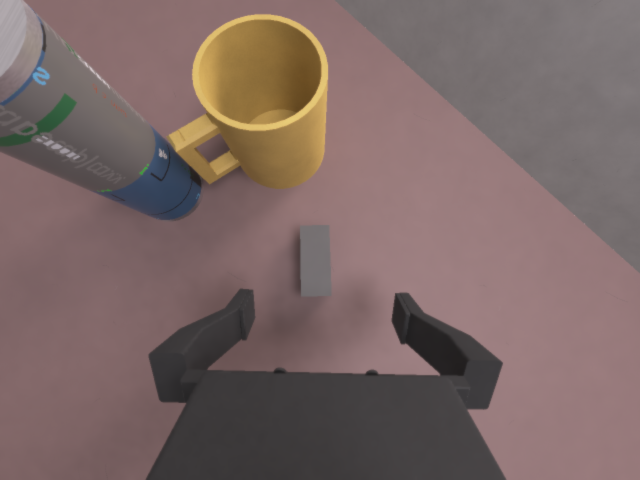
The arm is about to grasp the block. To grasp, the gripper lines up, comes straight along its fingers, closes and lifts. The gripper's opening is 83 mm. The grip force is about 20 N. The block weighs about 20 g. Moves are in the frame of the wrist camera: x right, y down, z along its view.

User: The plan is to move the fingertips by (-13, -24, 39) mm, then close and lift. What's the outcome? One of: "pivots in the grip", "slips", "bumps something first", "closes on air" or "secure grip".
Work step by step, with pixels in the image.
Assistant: Open fingertips: (250, 259) and (360, 262)
Their height above the table: 11 mm
Way in: clear.
The fingers overlap it by 15 mm from their tips.
Width at the pads: 21 mm
Once gripped, the pads press on it head-on.
Weight: about 20 g
Center of mass: (315, 261)
The pads can hold that.
Answer: secure grip

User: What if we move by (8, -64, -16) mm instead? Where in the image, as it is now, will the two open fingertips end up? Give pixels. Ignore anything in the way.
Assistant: (260, 191) and (415, 195)

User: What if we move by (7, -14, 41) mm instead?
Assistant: (277, 271) and (387, 274)

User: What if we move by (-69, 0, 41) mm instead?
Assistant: (177, 290) and (287, 292)
